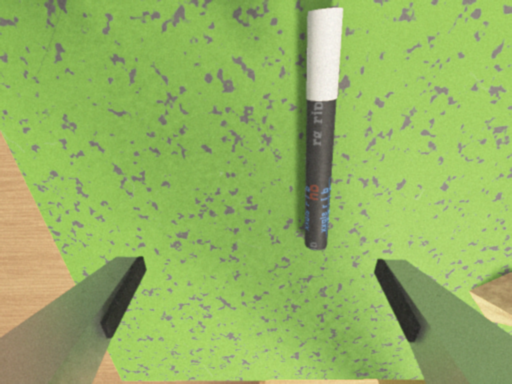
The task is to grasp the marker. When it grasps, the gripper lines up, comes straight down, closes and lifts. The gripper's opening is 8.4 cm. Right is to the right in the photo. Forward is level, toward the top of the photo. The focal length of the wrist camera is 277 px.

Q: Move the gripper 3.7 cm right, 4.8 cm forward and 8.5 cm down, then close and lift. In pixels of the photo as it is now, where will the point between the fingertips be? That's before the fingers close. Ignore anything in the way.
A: (327, 90)

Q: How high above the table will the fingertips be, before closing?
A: 0.3 cm

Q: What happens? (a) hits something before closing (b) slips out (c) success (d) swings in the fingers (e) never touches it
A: c

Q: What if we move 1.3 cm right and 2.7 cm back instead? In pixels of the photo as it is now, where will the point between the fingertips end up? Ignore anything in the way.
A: (291, 312)

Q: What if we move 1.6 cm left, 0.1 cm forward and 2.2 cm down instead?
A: (223, 225)
